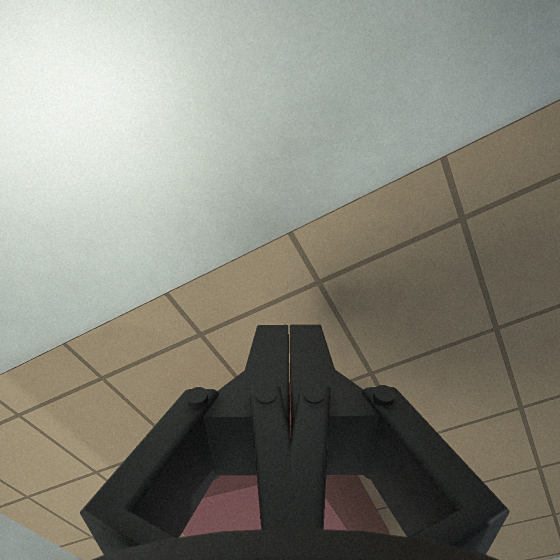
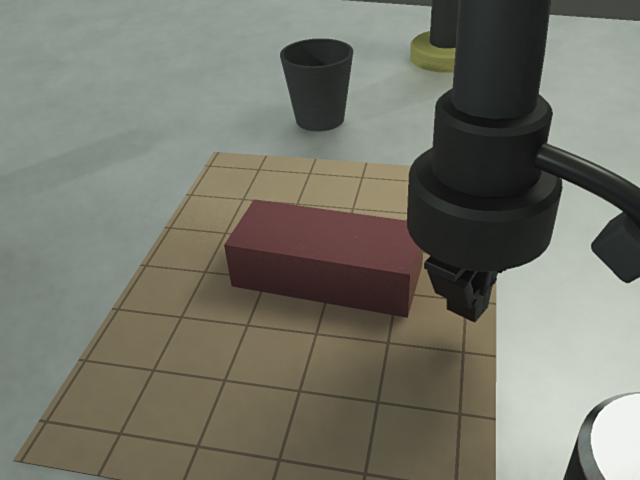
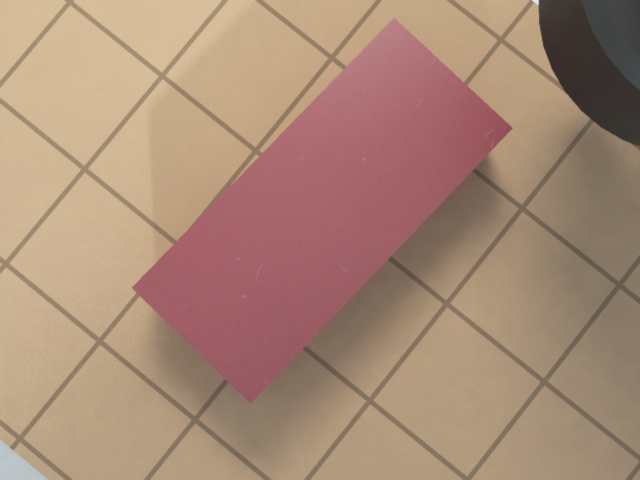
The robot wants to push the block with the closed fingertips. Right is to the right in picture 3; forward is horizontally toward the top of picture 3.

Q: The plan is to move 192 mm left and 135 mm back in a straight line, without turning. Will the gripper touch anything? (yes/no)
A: yes
